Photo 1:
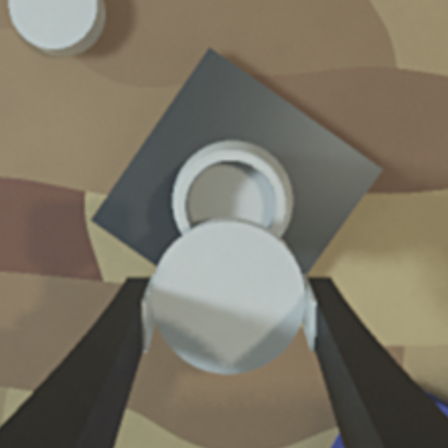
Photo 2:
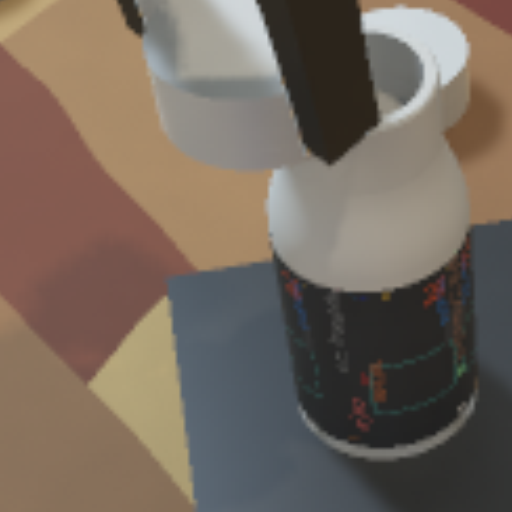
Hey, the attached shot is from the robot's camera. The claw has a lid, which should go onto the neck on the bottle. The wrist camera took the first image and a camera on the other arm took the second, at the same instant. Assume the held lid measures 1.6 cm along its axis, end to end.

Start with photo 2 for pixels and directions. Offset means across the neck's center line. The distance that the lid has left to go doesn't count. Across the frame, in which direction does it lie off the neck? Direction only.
left
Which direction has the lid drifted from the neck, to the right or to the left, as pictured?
It has drifted to the left.
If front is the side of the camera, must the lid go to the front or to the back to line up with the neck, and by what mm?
To the back, 14 mm.
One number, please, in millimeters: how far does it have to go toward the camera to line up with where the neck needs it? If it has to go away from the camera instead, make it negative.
-14 mm
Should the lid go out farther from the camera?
Yes
